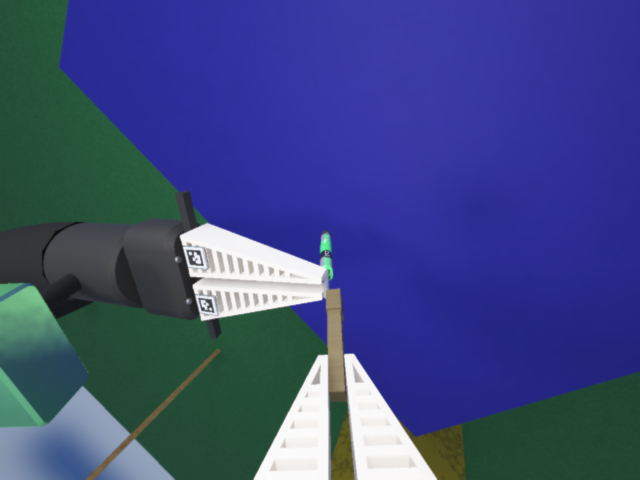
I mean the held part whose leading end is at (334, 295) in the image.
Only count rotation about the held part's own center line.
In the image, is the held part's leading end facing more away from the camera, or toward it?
away

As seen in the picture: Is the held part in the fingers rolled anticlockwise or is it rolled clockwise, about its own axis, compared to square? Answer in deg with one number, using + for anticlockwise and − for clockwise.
5
